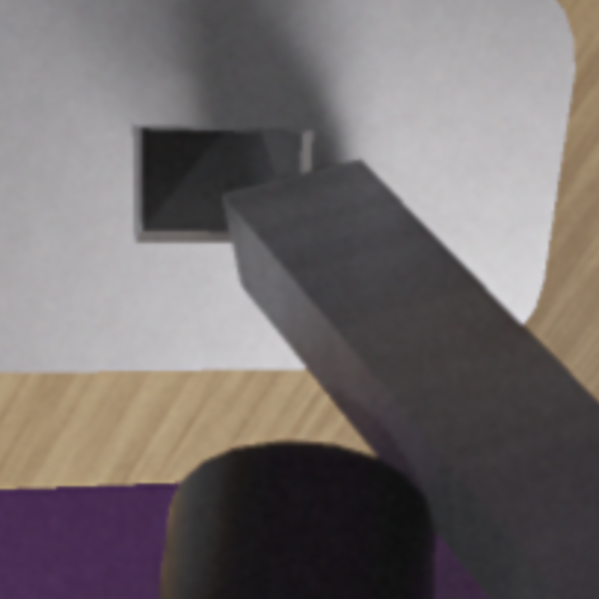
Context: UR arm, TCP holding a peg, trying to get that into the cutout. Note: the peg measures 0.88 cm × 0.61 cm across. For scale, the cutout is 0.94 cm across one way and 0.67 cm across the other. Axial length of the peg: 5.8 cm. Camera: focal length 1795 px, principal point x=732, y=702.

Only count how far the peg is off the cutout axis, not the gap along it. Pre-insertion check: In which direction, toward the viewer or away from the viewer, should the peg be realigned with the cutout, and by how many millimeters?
Toward the viewer, 2.4 mm

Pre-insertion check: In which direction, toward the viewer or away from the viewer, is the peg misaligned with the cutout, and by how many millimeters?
Away from the viewer, 2.4 mm

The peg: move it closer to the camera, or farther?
Closer

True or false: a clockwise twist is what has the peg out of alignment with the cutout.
False

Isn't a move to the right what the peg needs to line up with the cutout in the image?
No

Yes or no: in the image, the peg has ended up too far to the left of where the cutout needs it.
No

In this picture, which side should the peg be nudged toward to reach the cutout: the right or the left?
It should be nudged toward the left.

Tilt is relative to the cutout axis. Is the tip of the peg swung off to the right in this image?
No.
